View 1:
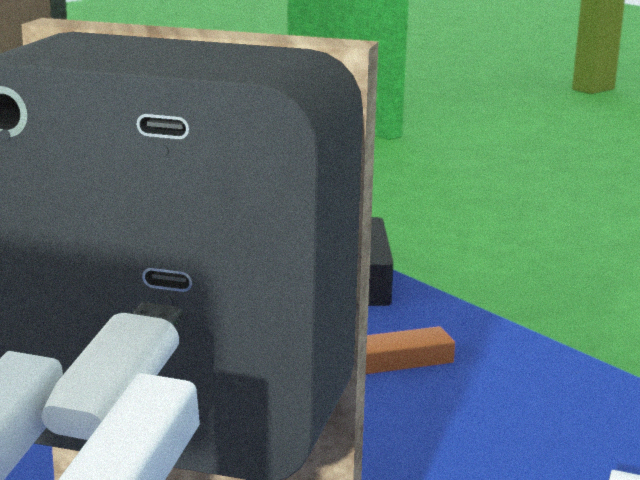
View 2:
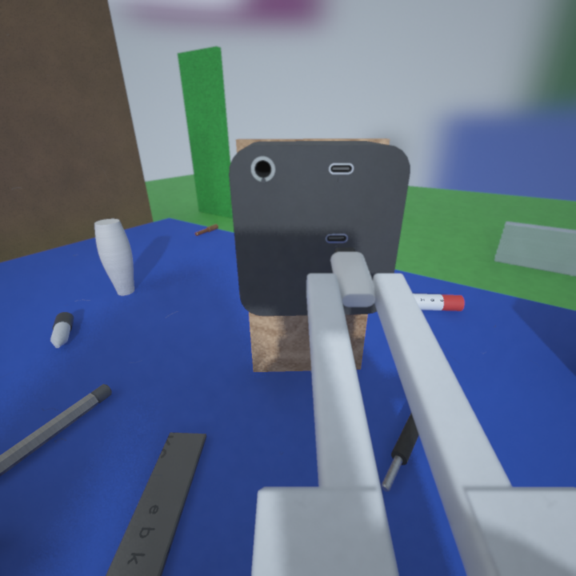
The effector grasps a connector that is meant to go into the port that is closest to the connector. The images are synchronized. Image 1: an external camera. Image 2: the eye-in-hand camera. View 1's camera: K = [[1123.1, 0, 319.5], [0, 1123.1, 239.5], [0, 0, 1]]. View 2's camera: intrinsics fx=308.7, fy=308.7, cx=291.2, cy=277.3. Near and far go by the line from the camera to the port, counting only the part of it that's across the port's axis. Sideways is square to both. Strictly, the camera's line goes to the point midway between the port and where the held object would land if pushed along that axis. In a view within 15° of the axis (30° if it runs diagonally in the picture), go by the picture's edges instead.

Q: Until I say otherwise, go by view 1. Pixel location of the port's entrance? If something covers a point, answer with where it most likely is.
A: [167, 279]
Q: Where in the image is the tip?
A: [161, 309]
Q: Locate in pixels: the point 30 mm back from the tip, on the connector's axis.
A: [82, 411]
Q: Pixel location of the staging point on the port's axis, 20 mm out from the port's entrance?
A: [120, 323]
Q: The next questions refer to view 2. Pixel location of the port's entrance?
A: [336, 238]
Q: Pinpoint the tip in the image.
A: [344, 249]
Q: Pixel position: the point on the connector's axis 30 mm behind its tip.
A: [357, 294]
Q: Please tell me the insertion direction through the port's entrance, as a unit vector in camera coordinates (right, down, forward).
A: [-0.03, -0.44, 0.90]
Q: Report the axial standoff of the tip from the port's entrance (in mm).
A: 7.8 mm
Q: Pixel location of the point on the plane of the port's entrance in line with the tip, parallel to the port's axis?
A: [341, 243]
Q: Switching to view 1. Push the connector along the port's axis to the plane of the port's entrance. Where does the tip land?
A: [178, 292]
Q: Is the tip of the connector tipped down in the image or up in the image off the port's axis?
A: Up
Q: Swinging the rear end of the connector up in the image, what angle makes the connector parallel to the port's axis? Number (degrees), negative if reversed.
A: 5
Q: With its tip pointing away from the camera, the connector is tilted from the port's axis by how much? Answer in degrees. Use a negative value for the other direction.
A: -8
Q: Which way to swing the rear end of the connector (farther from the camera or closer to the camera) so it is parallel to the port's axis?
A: Closer
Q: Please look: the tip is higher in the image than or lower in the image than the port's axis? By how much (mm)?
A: Lower, 3.2 mm
